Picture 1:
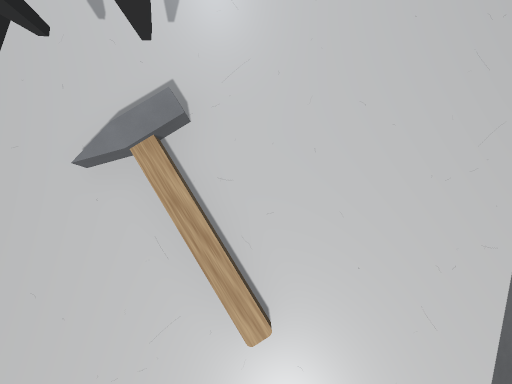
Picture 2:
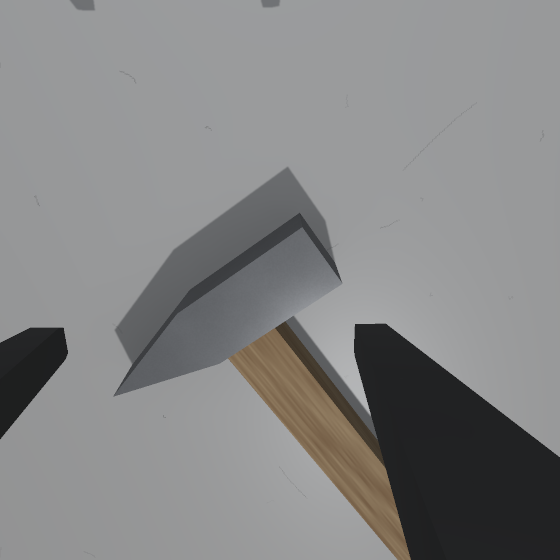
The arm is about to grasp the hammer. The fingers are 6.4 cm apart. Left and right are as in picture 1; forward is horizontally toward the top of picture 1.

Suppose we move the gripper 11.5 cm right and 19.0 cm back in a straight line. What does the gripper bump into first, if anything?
Nothing
